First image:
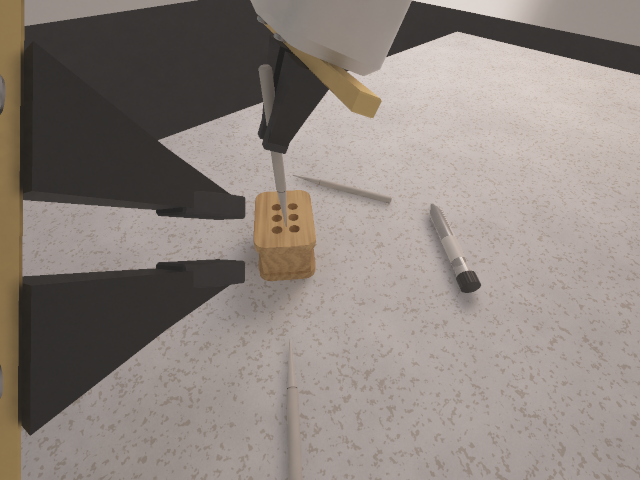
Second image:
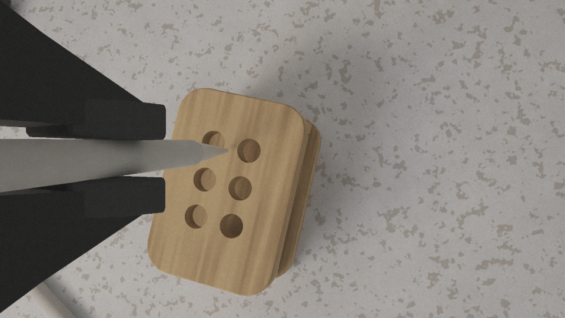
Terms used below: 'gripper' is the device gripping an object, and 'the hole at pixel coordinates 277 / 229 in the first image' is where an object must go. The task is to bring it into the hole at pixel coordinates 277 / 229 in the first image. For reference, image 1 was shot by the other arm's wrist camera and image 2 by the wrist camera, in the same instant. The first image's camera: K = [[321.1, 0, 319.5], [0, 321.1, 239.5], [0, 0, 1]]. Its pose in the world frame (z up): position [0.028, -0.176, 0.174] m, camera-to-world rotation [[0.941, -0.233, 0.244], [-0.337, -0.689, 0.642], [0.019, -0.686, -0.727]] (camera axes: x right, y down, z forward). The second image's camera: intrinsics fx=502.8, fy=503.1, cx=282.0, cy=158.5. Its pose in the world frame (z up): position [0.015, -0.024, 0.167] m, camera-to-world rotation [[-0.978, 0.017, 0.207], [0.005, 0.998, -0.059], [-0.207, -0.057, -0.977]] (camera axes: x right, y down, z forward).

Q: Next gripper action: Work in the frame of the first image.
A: Swing the object's rear end 2° right and 5° to the near side, pivoting on its tip. Shift the object 6 mm left and 1 mm to the near side. Then push it straight in.
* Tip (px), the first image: (286, 226)
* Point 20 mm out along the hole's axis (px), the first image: (274, 205)
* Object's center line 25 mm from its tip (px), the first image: (281, 192)
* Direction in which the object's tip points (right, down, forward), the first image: [0.03, 0.74, 0.67]
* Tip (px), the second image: (226, 150)
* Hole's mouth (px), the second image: (248, 150)
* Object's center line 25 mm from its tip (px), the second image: (194, 152)
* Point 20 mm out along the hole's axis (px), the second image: (226, 144)
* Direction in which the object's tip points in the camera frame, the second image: [0.18, -0.04, 0.98]
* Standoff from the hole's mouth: 1 mm
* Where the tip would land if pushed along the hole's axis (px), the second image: (228, 150)
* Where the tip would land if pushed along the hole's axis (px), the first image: (286, 227)
